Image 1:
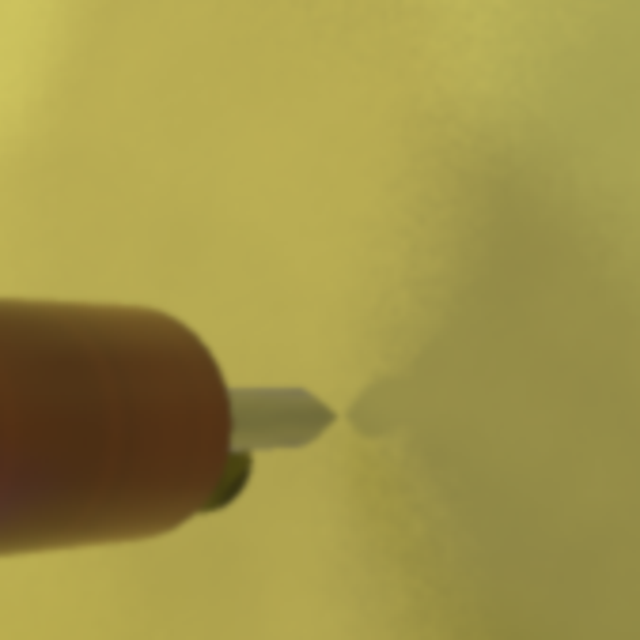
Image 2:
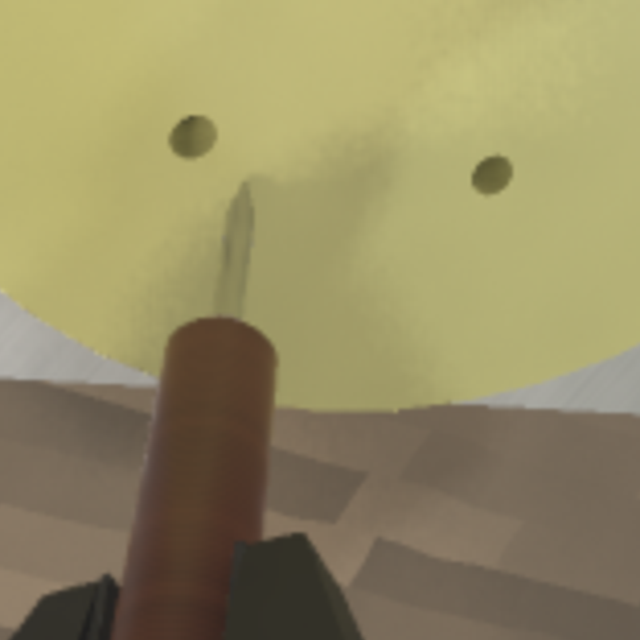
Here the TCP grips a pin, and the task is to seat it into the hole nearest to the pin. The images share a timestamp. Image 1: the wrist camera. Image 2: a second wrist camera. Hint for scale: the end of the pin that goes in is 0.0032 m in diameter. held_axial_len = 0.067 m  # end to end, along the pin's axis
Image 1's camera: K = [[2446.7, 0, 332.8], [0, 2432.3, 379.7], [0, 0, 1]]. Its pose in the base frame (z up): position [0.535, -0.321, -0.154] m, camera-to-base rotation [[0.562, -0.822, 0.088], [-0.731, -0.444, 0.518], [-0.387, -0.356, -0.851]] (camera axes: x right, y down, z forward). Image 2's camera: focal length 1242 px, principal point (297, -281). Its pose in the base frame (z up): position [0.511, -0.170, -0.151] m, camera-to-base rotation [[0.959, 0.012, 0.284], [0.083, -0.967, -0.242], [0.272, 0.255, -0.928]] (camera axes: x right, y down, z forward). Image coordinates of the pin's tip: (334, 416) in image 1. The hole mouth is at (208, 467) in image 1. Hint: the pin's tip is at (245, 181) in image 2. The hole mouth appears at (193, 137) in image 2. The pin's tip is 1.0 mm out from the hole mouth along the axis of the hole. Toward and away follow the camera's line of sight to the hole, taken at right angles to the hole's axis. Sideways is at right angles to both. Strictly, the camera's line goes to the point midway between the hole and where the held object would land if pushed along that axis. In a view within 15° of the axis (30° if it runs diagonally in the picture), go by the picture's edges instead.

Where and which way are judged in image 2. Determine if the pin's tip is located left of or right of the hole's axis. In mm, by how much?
3.7 mm right
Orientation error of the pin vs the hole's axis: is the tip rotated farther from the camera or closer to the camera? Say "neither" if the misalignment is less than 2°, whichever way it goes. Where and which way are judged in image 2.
closer
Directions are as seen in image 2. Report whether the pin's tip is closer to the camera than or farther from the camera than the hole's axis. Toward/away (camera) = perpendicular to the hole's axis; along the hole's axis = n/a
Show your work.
Image 2: tip at (245, 181), hole at (193, 137)
Image 1: tip at (334, 416), hole at (208, 467)
Let g be the gap along the axis, d the offset away from image 2's camera, and s the offset to the right in image 2
s ≈ 3.7 mm
In image 2 it looks 6.5 mm out along the axis: 0.58 g + 0.82 d - 0.02 s = 6.5
In image 1 it looks -3.7 mm out along the axis: 0.54 g - 0.77 d + 0.35 s = -3.7
Solving: g = 1.1 mm, d = 7.2 mm
Answer: farther
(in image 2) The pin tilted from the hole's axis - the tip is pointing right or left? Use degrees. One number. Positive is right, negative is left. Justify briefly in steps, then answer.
Tip at (245, 181)
30 mm back along its center line: (211, 428)
If it were straight, that would be at (323, 383)
The difference has a component of 121.7 px left
At about 11.49 px/mm, that's 121.7 / 11.49 = 10.6 mm
Its rear end leans asin(10.6 / 30) = 21° that way, so its tip points right
Answer: 21
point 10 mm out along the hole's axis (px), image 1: (126, 405)
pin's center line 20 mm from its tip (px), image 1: (156, 422)
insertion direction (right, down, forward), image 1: [0.39, 0.36, 0.85]
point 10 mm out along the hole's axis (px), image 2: (212, 192)
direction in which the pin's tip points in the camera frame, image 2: [0.06, -0.39, 0.92]
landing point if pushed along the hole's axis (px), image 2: (242, 175)
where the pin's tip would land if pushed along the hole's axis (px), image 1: (341, 422)
